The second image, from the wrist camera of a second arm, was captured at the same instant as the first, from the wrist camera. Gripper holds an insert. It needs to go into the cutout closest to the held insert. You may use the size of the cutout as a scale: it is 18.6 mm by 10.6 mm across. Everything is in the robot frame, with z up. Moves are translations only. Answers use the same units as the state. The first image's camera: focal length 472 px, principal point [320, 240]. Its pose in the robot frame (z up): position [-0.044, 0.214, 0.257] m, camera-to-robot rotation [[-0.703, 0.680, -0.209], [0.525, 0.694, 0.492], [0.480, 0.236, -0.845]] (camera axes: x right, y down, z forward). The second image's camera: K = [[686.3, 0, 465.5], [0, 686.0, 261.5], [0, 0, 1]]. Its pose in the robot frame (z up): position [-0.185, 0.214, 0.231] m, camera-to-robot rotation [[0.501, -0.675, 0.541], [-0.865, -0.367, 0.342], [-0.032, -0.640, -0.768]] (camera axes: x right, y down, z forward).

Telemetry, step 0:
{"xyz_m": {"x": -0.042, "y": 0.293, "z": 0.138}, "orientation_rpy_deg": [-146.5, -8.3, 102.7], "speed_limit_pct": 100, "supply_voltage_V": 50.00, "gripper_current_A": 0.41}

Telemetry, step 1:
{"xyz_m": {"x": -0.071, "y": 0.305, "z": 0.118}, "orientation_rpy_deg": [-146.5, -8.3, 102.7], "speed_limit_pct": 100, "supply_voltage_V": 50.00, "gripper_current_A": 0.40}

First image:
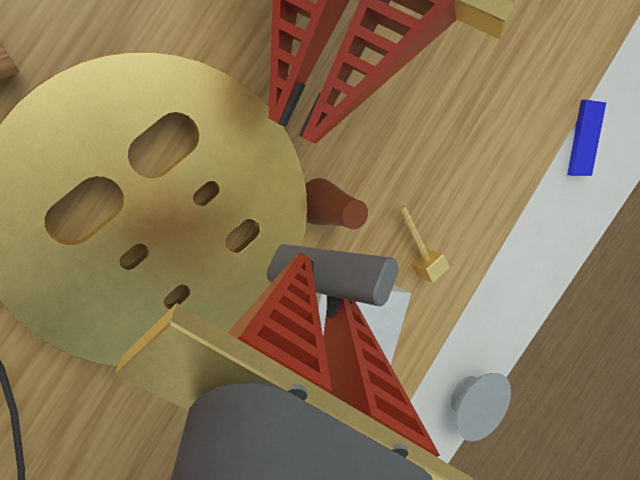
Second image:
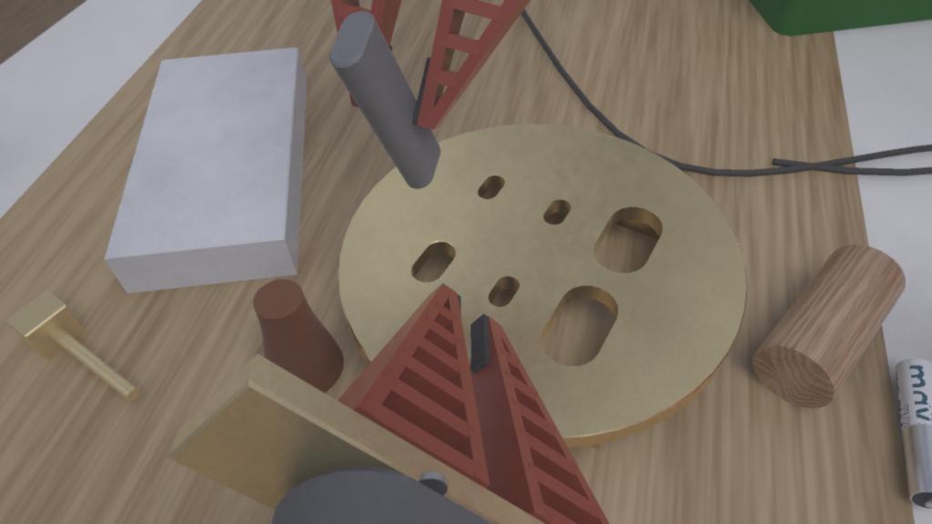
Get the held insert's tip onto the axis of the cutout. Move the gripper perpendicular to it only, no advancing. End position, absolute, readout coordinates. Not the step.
{"x": -0.072, "y": 0.304, "z": 0.118}

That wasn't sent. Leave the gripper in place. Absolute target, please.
{"x": -0.071, "y": 0.305, "z": 0.118}
